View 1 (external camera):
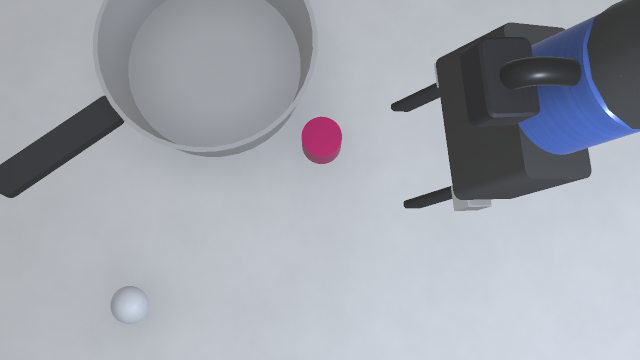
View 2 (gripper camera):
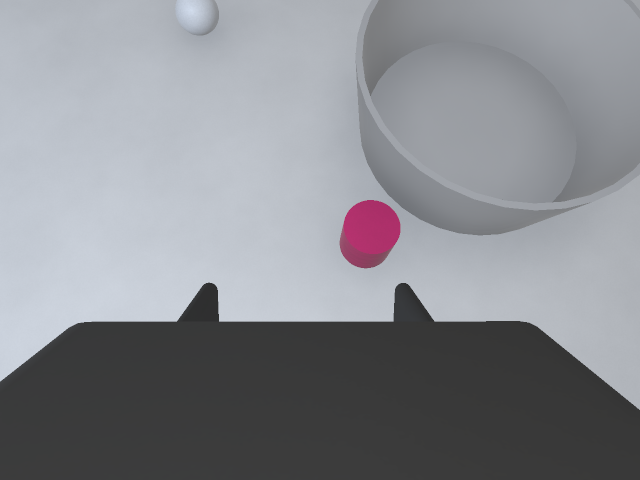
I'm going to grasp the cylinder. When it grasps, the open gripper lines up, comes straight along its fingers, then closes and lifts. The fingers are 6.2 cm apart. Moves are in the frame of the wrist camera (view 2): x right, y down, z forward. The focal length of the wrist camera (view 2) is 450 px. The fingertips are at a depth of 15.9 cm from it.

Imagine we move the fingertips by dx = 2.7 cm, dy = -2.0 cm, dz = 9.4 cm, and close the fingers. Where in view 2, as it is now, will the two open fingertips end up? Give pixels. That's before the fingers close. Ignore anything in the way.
[303, 244] and [413, 244]

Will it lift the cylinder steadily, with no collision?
Yes
